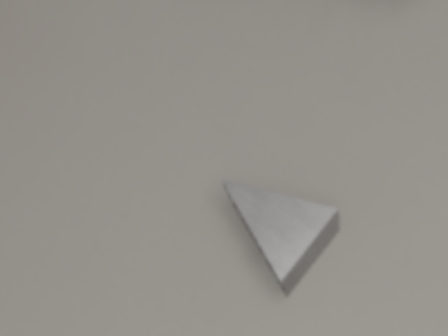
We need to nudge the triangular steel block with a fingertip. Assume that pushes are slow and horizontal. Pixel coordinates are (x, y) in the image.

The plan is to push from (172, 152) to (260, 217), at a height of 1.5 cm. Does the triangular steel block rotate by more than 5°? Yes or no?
No
